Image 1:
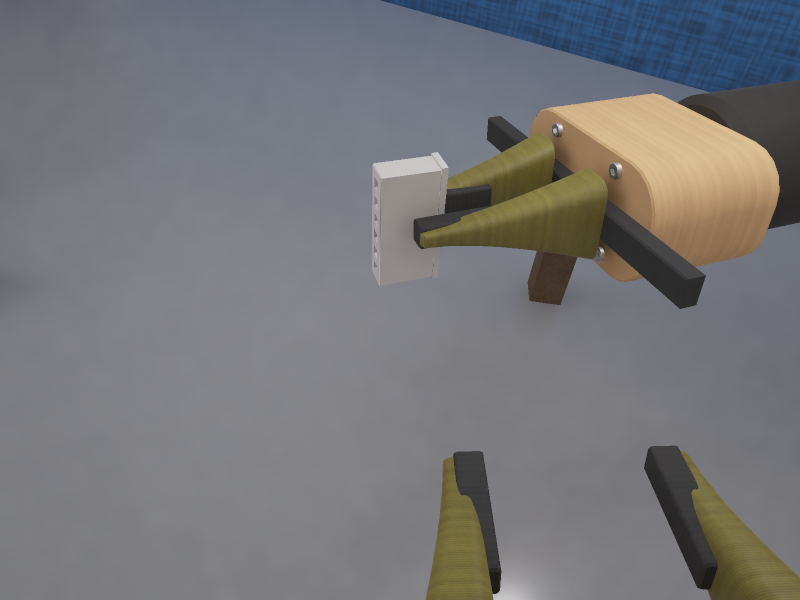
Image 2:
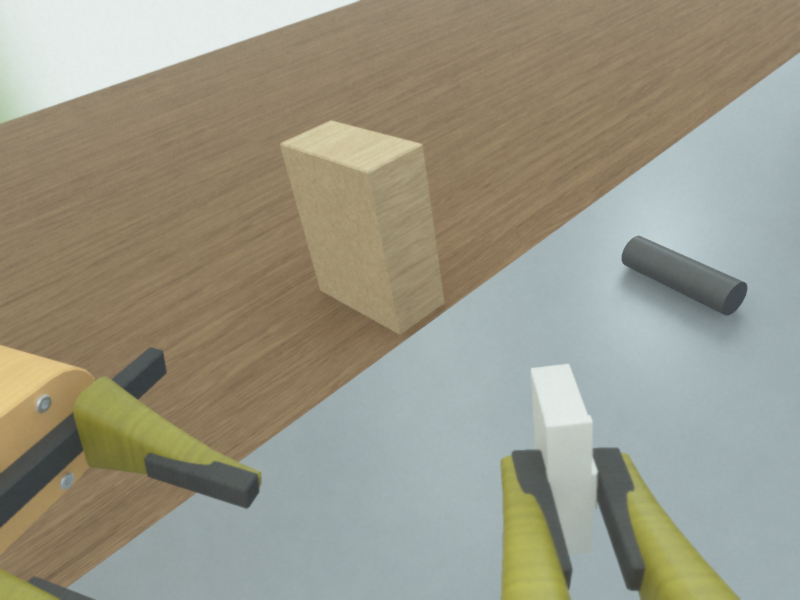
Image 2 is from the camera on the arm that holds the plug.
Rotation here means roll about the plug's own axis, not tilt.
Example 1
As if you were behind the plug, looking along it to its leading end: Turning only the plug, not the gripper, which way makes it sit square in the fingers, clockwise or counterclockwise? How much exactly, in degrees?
clockwise, 6°

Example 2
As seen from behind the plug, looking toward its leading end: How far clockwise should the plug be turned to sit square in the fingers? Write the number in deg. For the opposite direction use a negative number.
+6

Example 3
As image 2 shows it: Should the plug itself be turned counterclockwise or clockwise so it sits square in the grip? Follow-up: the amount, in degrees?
clockwise, 6°
